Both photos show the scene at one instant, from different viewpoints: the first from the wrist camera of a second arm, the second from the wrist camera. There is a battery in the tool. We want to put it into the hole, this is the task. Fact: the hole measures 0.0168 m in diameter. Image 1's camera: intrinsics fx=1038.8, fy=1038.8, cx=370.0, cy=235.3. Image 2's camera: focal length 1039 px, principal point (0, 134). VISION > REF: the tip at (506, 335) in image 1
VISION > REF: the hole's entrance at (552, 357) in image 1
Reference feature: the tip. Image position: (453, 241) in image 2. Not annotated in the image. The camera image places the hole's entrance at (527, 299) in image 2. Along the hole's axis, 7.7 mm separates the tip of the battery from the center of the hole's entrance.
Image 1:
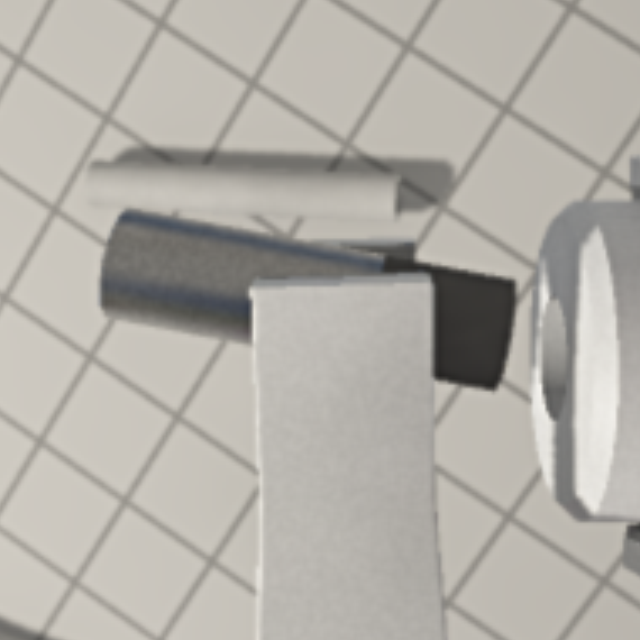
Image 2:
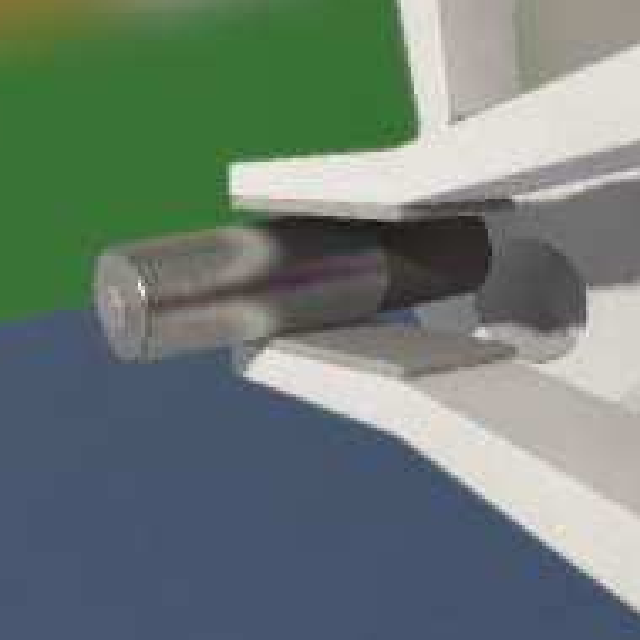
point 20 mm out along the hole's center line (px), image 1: (403, 356)
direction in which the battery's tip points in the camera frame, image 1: [0.98, 0.18, -0.03]
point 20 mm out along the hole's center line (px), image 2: (423, 314)
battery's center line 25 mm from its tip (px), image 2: (295, 272)
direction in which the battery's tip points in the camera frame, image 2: [0.94, -0.12, 0.32]
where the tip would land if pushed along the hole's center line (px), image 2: (491, 238)
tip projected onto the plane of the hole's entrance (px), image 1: (568, 336)
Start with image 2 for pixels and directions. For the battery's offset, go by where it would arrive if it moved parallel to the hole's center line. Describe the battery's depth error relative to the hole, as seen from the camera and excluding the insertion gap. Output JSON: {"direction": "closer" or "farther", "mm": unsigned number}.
{"direction": "farther", "mm": 3.6}
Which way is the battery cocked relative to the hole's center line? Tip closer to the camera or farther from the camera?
closer
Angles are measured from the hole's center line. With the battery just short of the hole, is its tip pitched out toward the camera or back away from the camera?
Out toward the camera
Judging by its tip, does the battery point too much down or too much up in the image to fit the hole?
up
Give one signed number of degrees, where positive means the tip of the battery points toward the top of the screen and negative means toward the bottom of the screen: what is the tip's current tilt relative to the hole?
4
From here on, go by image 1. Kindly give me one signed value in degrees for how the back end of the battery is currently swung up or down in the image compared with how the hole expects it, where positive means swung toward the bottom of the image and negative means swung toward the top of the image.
-10°
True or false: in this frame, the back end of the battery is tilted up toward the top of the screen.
True
